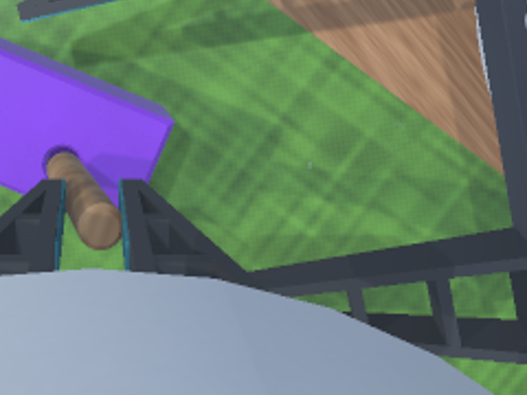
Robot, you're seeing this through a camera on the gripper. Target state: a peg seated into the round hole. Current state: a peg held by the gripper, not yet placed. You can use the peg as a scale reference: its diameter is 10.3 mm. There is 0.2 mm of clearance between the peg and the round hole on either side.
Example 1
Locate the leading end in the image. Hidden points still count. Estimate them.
[63, 168]

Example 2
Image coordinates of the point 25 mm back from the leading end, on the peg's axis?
[77, 189]

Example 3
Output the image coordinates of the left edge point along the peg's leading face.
[50, 169]

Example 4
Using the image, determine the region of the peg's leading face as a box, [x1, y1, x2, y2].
[51, 156, 76, 181]

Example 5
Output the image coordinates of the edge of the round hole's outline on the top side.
[63, 147]

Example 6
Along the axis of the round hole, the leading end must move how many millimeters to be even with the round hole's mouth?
Can't tell exactly from nearly end-on: about 0 to 22 mm. A side view would settle it.

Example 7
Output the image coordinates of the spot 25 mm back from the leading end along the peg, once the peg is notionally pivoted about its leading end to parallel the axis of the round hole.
[60, 190]

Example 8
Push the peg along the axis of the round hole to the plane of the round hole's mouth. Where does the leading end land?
[64, 162]

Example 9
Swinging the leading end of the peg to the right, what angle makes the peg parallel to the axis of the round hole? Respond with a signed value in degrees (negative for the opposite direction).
10

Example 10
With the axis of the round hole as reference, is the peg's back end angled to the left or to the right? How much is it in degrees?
right, 10°

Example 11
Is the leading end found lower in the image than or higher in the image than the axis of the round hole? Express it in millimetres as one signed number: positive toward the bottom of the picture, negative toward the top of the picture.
-0.6

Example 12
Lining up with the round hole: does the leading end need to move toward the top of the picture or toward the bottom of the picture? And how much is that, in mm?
down, 0.6 mm

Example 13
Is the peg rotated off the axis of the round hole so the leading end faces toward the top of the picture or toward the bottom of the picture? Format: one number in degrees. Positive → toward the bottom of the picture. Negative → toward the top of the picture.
0

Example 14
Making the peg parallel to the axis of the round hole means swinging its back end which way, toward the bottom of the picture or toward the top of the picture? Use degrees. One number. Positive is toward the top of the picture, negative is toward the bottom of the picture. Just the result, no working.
0
